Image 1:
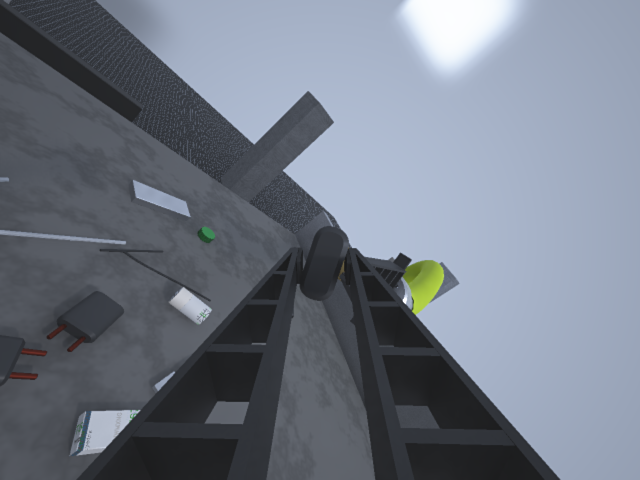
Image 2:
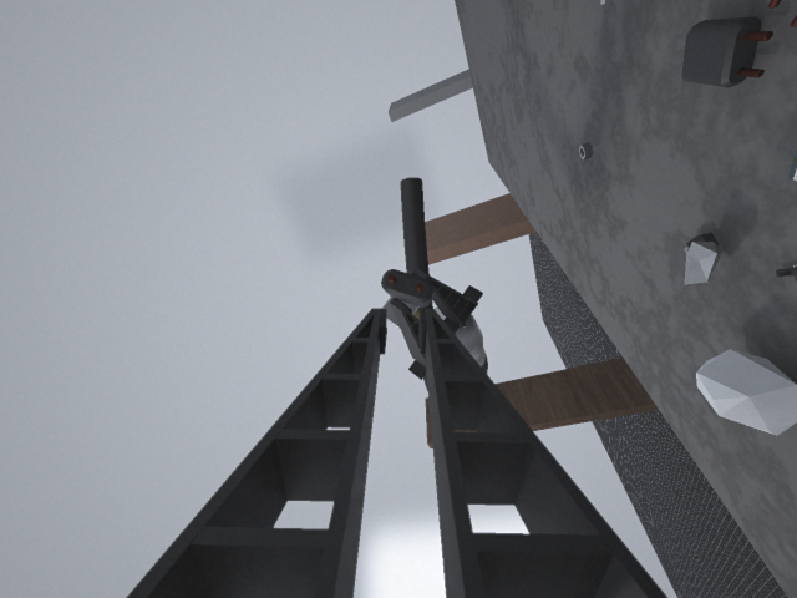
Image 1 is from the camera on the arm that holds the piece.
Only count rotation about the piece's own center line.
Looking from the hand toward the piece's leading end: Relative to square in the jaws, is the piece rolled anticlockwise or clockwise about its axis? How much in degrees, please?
Clockwise, 18°
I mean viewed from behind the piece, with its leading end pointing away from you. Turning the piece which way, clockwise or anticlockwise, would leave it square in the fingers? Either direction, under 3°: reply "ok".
Anticlockwise
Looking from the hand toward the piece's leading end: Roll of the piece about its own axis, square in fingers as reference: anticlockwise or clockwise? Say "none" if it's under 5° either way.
Clockwise
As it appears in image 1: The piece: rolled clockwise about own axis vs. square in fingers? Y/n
Yes
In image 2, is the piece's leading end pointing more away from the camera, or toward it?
Toward
